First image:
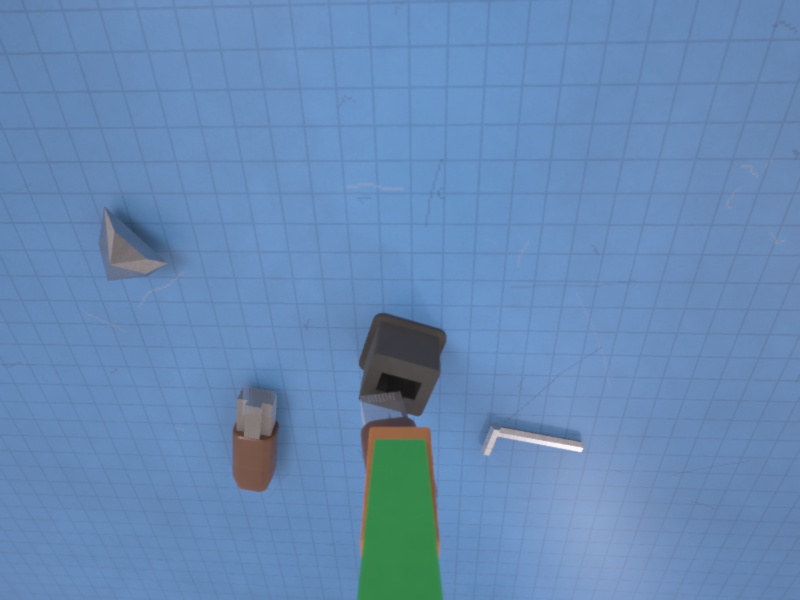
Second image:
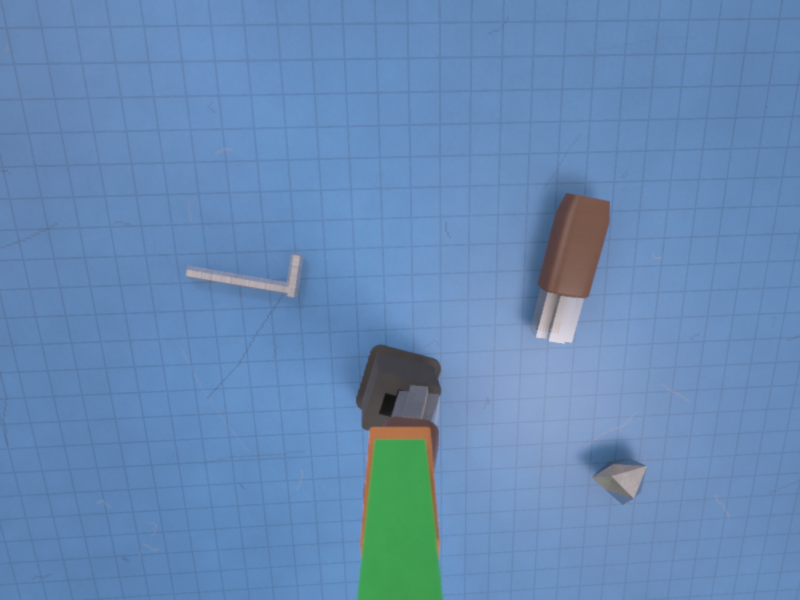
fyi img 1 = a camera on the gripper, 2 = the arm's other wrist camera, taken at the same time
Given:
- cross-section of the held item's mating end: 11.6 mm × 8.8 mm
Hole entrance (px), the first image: [398, 386]
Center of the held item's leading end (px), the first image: [380, 402]
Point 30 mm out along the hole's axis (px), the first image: [390, 469]
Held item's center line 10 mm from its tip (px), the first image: [385, 423]
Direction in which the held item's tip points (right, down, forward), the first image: [-0.17, -0.40, 0.90]
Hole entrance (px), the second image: [401, 408]
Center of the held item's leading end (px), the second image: [419, 401]
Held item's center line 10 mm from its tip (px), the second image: [414, 422]
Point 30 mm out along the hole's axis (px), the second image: [409, 466]
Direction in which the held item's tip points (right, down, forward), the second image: [0.17, -0.41, 0.90]
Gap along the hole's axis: 3 mm
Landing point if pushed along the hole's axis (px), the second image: [418, 396]
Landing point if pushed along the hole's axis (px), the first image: [381, 395]

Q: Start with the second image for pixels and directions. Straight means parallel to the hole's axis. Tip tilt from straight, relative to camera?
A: 7° toward the camera.

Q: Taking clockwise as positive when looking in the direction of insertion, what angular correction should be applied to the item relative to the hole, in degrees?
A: 17°

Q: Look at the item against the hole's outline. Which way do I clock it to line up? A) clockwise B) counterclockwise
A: A

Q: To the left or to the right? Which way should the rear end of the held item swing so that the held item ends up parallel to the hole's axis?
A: Right

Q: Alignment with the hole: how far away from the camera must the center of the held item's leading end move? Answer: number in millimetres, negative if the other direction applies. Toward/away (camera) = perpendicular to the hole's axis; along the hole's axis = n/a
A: 3

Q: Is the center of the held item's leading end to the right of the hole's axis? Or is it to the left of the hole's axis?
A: Right

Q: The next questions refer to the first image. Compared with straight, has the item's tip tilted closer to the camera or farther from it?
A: Farther from the camera.

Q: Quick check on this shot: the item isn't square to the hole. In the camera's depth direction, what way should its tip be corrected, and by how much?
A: Toward the camera, 10°
